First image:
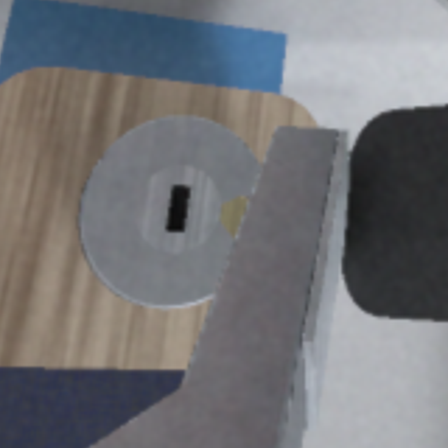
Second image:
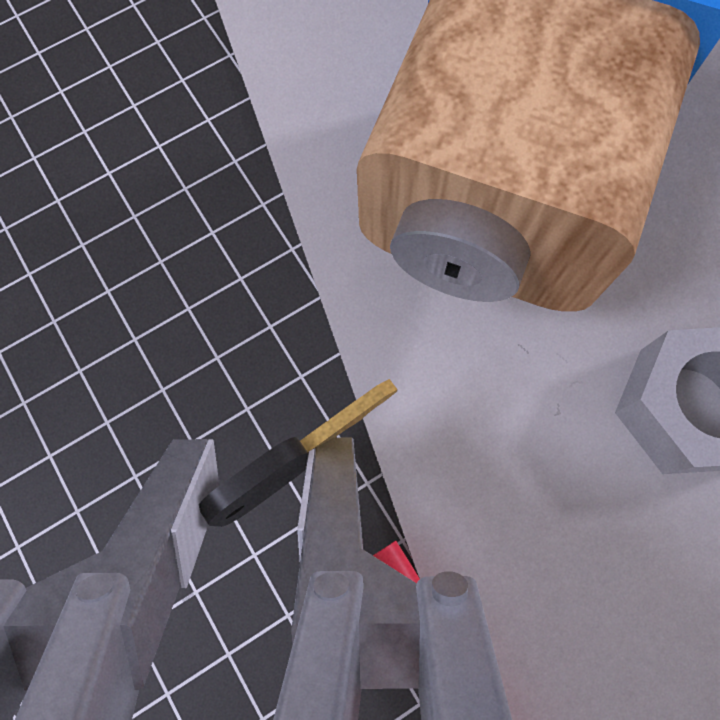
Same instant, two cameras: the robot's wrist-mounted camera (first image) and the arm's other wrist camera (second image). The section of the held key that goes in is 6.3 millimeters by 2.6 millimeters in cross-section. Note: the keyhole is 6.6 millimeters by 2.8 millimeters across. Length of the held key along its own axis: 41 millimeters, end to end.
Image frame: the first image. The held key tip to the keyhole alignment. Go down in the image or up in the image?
up

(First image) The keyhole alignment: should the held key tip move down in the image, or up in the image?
up

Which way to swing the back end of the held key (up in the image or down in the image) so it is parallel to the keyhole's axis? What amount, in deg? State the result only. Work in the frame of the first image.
1 degree up

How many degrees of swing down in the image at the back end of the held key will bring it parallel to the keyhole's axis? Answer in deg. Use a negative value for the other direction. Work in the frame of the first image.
-1

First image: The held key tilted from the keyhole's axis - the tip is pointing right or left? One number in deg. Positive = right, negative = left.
-32
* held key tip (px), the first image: (228, 213)
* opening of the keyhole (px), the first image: (178, 208)
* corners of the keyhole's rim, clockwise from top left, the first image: (172, 184), (191, 185), (184, 232), (165, 231)
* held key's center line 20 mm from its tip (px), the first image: (353, 211)
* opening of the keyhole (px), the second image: (452, 270)
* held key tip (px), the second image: (393, 385)
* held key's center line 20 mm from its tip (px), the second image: (306, 448)
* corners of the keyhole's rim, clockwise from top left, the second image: (447, 261), (461, 266), (457, 278), (444, 274)
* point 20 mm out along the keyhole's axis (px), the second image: (418, 359)
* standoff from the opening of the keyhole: 2.69 cm
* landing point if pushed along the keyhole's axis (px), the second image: (441, 261)
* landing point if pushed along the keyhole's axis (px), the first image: (194, 224)
